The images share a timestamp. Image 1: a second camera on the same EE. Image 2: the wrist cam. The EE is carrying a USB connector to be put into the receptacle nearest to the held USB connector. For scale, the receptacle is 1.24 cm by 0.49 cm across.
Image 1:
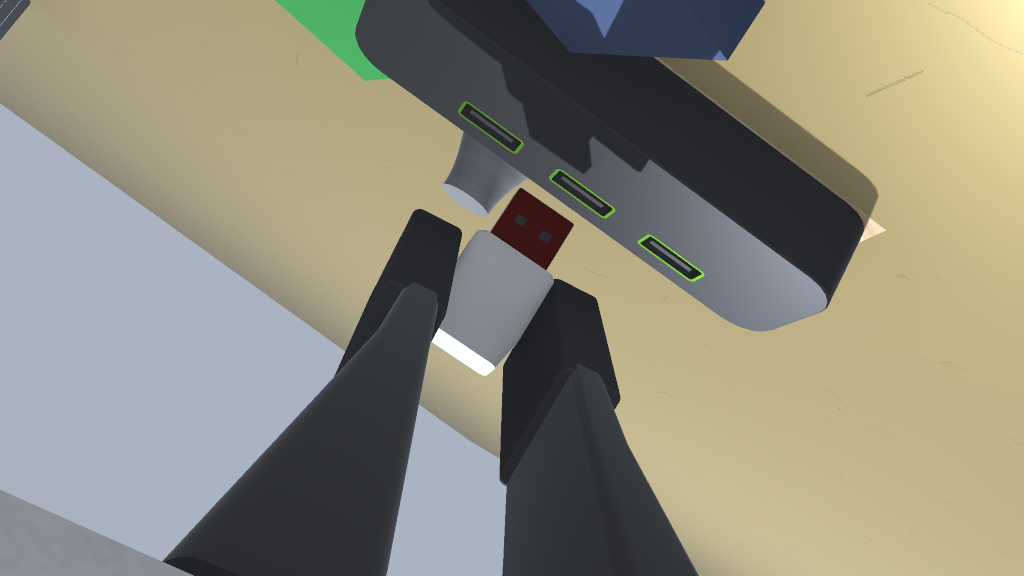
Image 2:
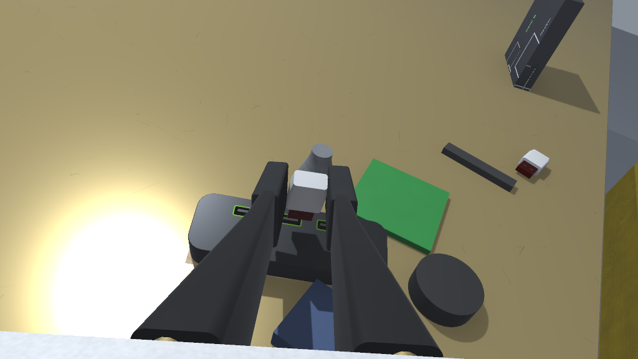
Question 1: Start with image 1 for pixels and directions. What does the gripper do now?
Swing the USB connector's tail end 2° further from the camera, pivoting on its leading end. Twist it 3° clockwise, as seen from its tail end. Shift the USB connector 4 mm to the right and 2 mm further from the camera. Then slide it straight in.
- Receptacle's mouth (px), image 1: (582, 193)
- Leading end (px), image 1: (544, 209)
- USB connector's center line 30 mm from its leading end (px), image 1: (461, 340)
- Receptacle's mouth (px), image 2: (288, 219)
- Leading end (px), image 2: (299, 215)
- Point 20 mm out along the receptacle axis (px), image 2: (294, 198)
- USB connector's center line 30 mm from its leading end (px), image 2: (310, 182)
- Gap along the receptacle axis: 8 mm
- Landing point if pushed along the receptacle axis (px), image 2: (297, 223)
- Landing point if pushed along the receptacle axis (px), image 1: (565, 176)

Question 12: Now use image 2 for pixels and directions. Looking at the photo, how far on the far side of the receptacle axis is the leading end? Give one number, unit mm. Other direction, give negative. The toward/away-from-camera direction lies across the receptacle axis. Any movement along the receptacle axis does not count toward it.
-1

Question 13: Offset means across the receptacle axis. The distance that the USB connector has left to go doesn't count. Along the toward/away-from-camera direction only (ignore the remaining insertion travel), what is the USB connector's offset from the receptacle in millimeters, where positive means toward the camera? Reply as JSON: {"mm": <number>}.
{"mm": 1}
